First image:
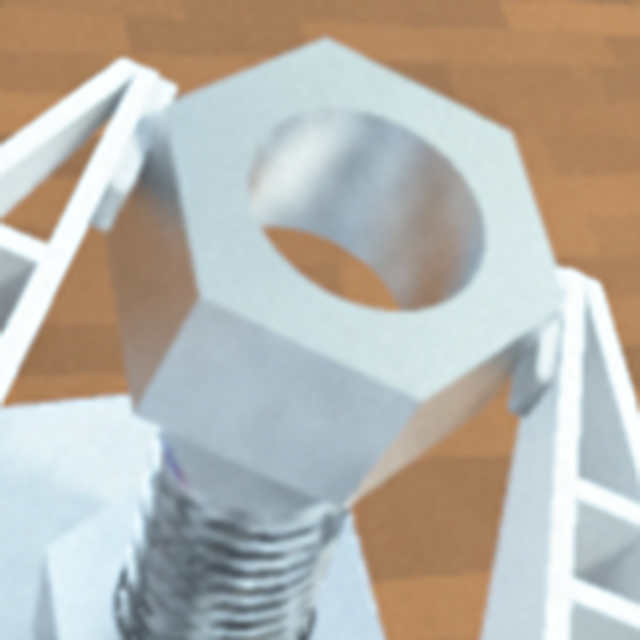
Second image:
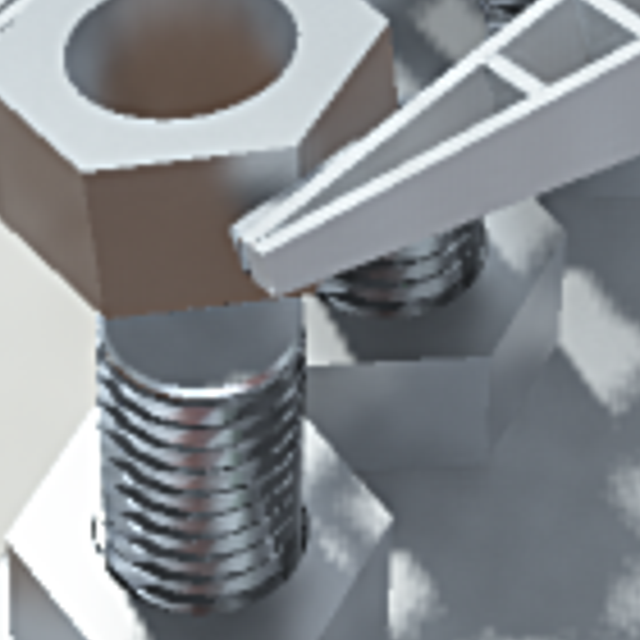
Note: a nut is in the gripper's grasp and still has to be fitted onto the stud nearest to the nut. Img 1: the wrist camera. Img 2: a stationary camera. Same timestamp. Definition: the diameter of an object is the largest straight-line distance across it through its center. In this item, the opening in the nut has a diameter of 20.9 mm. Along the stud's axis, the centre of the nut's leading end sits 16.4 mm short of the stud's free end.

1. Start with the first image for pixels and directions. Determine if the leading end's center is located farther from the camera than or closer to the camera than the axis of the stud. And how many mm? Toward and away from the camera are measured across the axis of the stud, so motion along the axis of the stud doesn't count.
0.0 mm
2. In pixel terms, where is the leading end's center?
(297, 322)
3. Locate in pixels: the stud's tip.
(267, 430)
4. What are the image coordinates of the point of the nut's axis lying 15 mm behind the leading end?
(361, 220)
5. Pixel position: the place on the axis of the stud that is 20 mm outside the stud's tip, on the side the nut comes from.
(306, 296)
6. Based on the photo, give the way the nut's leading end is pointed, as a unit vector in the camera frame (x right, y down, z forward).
[-0.48, 0.65, 0.59]
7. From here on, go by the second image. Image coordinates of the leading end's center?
(202, 194)
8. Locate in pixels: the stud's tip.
(201, 314)
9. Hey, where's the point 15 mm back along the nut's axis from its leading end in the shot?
(183, 64)
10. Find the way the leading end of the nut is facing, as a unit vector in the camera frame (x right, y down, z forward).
[0.06, 0.81, 0.58]
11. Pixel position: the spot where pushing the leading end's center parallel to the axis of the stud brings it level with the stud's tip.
(201, 315)
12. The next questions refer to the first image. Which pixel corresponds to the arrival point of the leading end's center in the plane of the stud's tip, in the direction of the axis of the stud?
(266, 430)
